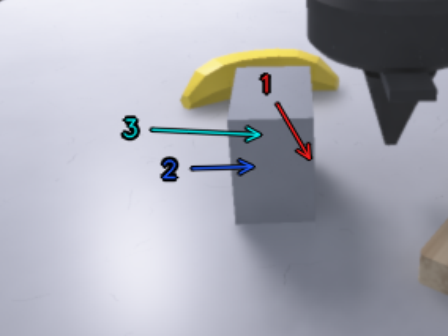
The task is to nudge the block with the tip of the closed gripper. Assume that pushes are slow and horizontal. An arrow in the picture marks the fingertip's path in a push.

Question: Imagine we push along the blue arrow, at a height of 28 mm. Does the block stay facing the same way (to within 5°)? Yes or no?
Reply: No
